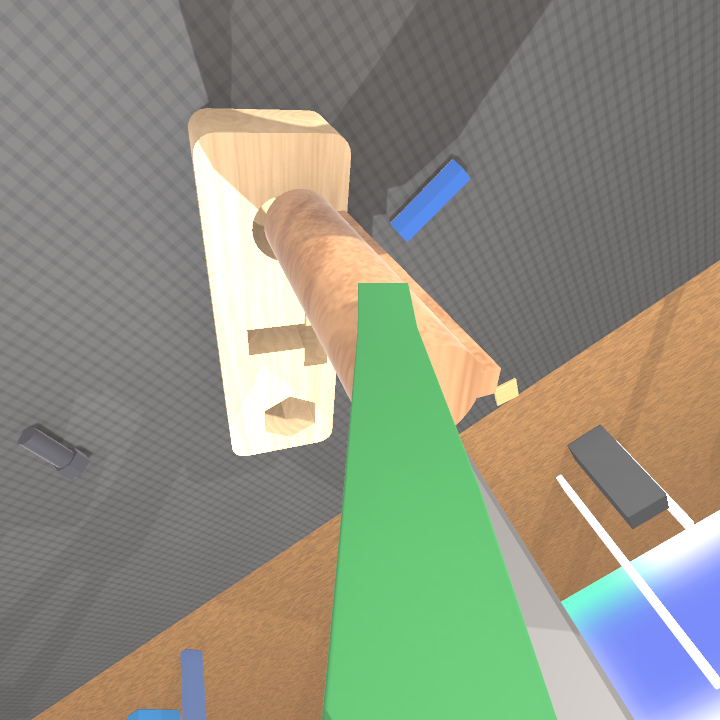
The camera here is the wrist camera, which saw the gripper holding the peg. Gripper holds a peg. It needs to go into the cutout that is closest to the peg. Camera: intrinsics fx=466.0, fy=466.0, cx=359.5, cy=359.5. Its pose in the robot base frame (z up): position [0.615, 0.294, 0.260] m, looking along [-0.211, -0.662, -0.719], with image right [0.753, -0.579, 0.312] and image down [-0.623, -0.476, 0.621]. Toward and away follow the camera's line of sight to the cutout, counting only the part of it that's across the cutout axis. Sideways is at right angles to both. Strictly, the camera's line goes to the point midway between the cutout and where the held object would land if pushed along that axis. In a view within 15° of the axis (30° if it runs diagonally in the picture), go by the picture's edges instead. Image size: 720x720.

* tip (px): (300, 225)
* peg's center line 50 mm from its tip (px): (331, 269)
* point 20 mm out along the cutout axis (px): (296, 247)
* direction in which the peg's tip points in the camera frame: [-0.34, -0.56, 0.75]
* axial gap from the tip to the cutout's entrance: 7.5 mm
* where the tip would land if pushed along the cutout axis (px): (296, 219)
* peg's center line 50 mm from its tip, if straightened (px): (327, 277)
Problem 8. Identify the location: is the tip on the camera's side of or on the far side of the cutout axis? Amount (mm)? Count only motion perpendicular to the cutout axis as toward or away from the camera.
camera's side, 2.6 mm
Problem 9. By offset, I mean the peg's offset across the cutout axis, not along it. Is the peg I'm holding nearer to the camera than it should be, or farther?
It's nearer than it should be.
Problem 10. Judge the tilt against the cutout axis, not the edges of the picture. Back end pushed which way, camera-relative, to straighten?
Away from the camera.
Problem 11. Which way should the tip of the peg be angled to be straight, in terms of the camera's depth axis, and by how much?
Toward the camera, 3°
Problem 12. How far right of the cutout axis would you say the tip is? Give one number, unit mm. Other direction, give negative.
6.2
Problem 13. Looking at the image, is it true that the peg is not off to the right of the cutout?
No
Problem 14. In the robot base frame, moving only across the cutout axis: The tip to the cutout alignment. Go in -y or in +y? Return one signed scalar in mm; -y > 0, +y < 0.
0.6
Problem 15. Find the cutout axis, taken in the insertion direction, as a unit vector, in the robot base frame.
[0.00, 0.00, -1.00]
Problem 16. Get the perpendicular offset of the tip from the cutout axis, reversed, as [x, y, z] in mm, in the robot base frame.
[-6.7, -0.6, 0.0]
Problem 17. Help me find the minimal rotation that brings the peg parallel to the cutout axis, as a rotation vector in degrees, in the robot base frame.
[2, -4, 0]
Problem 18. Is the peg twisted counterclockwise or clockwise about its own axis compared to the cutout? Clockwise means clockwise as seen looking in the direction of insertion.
counterclockwise
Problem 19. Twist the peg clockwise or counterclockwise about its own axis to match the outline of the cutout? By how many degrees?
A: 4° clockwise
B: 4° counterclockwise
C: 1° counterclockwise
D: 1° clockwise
A
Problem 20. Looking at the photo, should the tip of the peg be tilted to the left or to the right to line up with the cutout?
To the right.
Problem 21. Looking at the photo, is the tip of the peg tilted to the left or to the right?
To the left.
